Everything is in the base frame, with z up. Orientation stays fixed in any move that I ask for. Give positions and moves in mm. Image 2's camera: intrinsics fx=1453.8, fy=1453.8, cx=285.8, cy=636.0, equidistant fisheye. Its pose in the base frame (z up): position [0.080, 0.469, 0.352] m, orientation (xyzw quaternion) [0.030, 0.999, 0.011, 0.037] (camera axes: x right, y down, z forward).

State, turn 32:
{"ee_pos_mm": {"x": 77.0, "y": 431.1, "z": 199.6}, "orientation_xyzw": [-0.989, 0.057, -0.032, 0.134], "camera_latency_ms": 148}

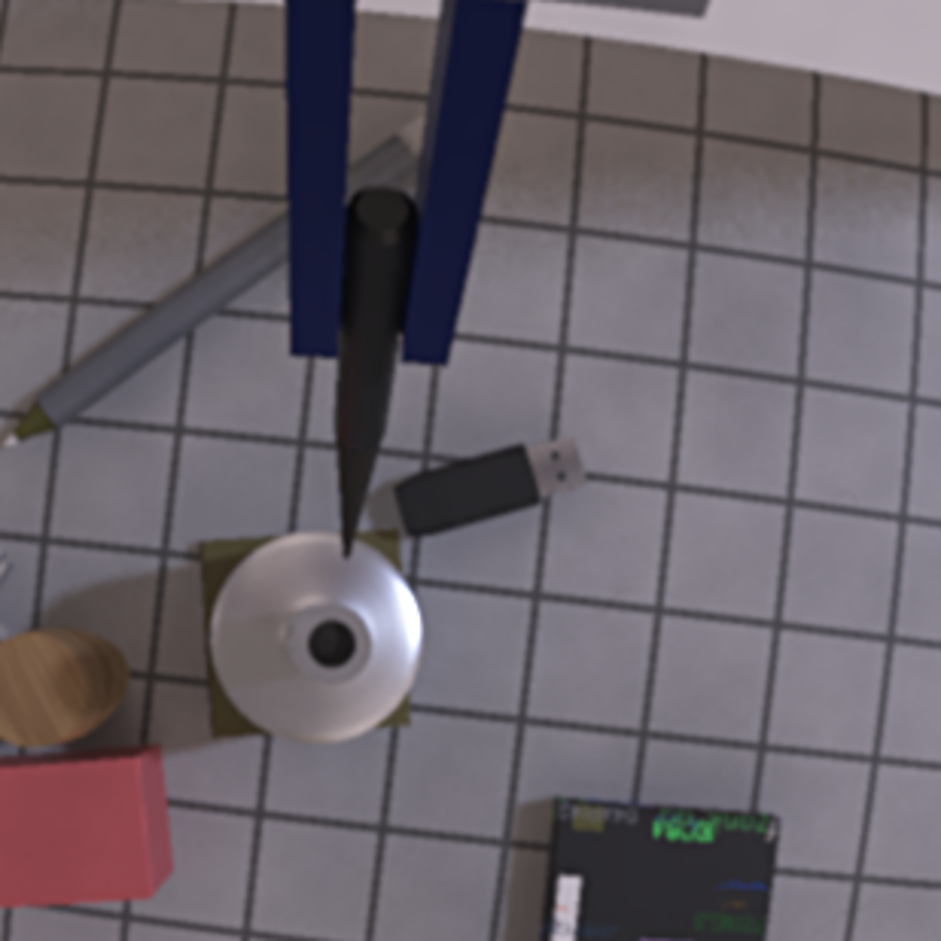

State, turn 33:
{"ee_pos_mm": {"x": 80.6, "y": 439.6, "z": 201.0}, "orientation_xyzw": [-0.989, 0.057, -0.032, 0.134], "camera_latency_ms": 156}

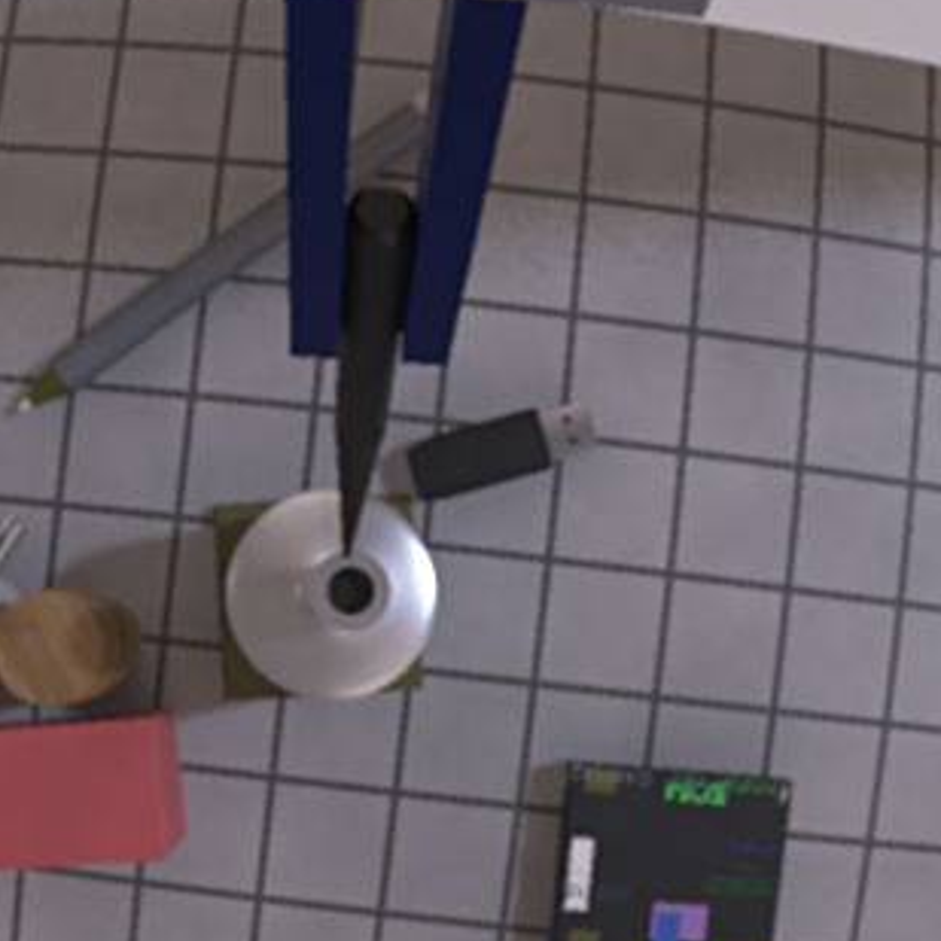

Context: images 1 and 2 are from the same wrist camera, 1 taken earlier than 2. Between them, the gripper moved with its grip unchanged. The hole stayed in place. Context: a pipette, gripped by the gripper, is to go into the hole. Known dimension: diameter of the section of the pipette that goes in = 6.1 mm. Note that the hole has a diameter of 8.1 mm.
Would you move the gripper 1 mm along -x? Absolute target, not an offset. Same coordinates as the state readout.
{"x": 79.6, "y": 439.6, "z": 201.0}
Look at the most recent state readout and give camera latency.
156 ms
